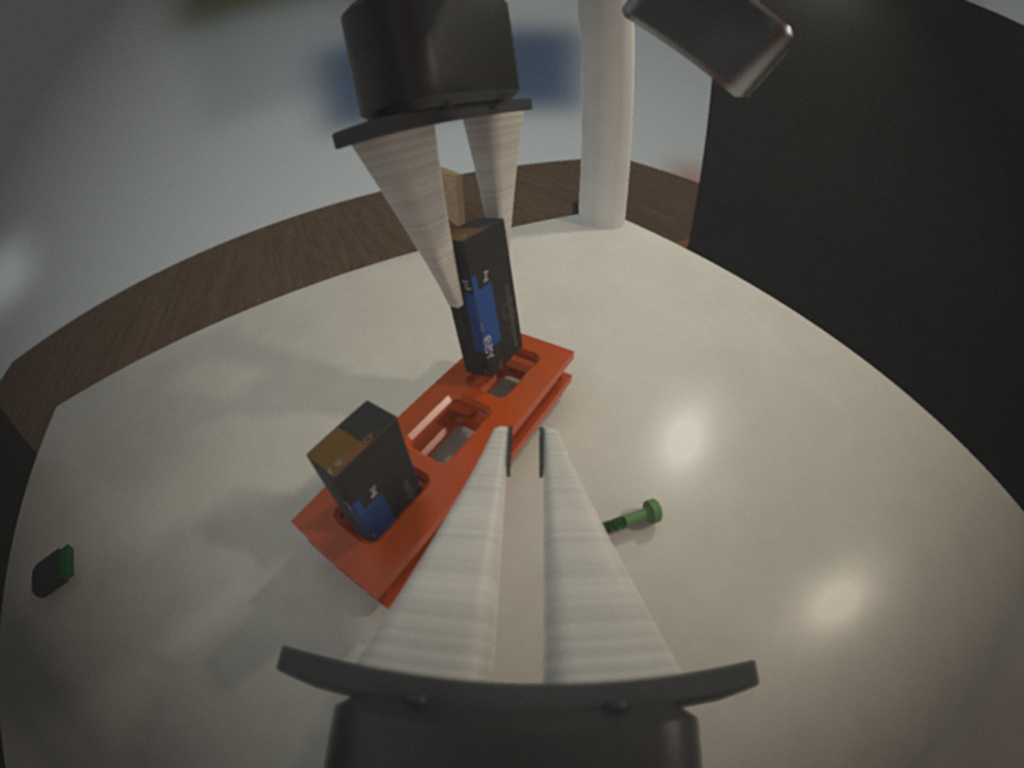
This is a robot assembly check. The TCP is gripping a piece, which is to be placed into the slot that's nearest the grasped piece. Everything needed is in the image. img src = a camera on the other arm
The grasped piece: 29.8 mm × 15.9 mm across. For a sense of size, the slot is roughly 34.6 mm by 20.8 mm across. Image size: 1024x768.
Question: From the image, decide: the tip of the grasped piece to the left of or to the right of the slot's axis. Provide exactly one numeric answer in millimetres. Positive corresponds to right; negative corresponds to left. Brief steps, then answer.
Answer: Leading end at [495, 358], slot at [503, 368]
Gap along the axis ≈ 4.8 mm
Pushed straight in, it lands at [495, 365]
Its miss has a component of 8.1 px left
Scale that way ≈ 1.98 px/mm
Offset = 8.1 / 1.98 = 4.1 mm
So: -4.1

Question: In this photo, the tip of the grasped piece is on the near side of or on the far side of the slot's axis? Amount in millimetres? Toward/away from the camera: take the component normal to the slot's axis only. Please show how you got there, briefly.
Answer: Leading end at [495, 358], slot at [503, 368]
Gap along the axis ≈ 4.8 mm
Pushed straight in, it lands at [495, 365]
Its miss has a component of 3.6 px to the far side
Scale that way ≈ 1.27 px/mm
Offset = 3.6 / 1.27 = 2.8 mm
So: 2.8 mm to the far side

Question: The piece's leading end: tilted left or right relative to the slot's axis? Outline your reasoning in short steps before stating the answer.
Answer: Leading end at [495, 358]
50 mm back along its center line: [477, 265]
If it were straight, that would be at [489, 267]
The difference has a component of 12.4 px left
At about 2.31 px/mm, that's 12.4 / 2.31 = 5.4 mm
Its back end leans asin(5.4 / 50) = 6° that way, so its leading end points right
So: right

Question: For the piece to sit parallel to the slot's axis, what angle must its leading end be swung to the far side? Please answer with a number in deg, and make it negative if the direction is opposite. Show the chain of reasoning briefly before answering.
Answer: If it were straight, the piece would be seen about 51° from end-on
It's seen about 56° from end-on
Its back end leans 56 - 51 = 5° to the far side, so its leading end points to the near side
So: +5
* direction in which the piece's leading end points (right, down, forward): [0.13, 0.78, 0.62]
